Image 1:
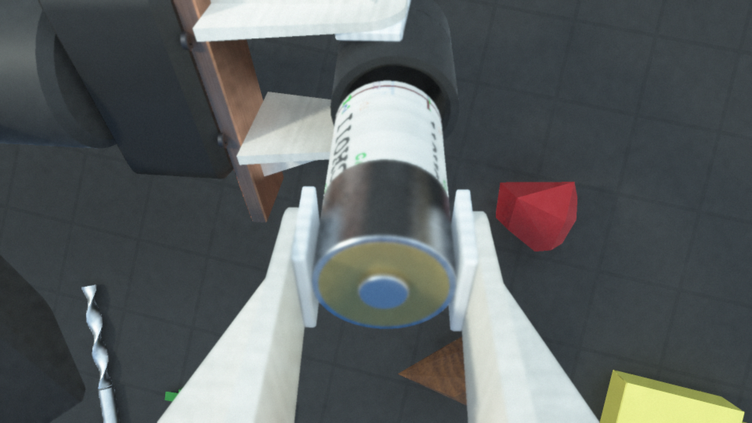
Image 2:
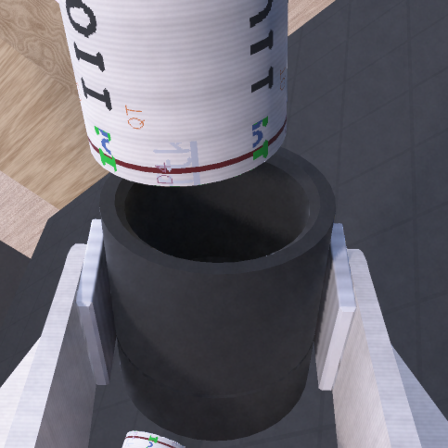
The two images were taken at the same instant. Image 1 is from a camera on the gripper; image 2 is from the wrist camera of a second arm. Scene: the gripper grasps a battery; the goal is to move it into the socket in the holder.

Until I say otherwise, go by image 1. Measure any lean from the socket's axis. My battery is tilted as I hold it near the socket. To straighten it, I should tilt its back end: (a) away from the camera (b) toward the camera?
a

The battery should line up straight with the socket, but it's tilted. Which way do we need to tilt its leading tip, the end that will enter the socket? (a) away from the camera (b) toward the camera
b

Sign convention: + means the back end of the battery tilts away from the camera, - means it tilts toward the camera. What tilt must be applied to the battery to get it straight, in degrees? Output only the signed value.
+4

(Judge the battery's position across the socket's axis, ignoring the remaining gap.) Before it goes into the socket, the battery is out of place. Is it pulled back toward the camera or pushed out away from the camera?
Pulled back

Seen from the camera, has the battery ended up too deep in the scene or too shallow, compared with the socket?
Too shallow

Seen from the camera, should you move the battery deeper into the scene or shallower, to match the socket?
Deeper

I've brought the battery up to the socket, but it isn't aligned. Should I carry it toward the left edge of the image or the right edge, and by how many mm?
The right edge, 2 mm
